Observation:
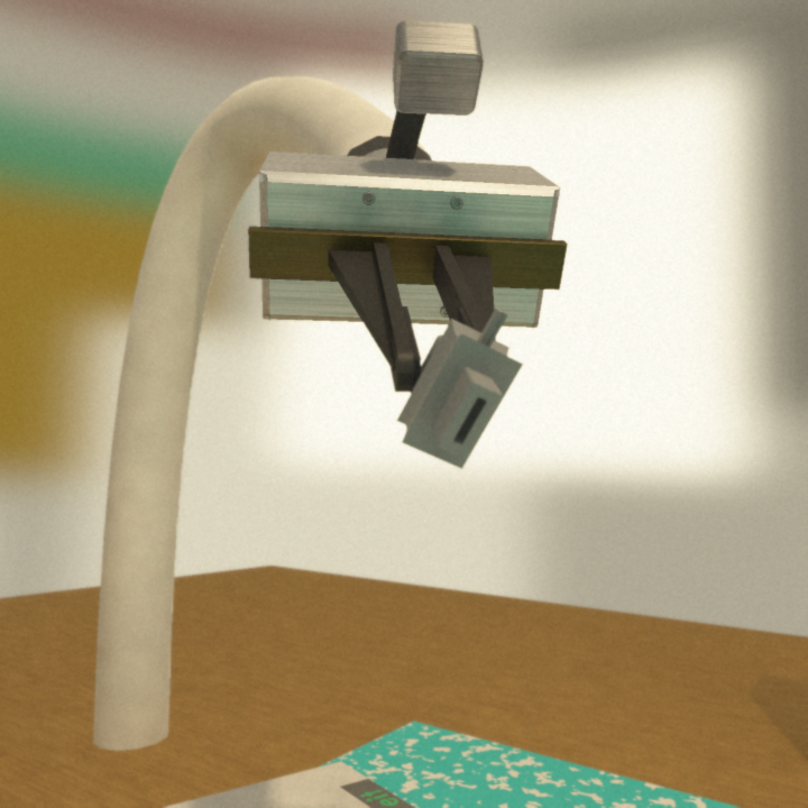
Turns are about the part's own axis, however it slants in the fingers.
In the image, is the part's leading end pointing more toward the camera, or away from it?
Toward
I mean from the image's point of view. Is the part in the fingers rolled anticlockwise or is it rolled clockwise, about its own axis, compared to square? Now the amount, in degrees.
Clockwise, 24 degrees
